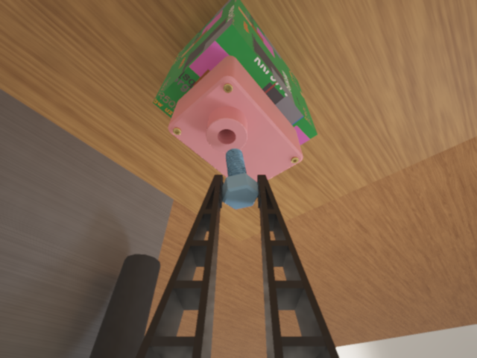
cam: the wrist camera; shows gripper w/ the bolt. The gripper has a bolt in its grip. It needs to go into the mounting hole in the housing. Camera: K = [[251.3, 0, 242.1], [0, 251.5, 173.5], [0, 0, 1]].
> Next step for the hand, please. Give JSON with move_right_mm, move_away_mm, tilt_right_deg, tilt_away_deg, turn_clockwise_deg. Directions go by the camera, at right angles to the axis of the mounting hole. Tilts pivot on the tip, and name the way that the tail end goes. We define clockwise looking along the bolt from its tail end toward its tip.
{"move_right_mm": -4.6, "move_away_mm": -6.1, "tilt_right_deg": -7, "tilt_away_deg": 0, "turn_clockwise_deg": 0}

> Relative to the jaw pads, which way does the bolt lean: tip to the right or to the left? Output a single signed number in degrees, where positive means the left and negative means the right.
7

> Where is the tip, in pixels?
(234, 154)

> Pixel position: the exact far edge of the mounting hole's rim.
(226, 144)

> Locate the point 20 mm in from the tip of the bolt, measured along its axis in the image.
(238, 180)

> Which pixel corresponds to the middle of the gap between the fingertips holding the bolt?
(240, 179)

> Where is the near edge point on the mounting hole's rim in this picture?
(227, 129)

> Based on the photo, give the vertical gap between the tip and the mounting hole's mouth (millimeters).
8

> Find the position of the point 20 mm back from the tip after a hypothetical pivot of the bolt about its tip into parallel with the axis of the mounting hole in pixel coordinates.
(233, 180)

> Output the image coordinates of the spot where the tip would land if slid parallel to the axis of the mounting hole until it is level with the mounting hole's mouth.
(234, 146)
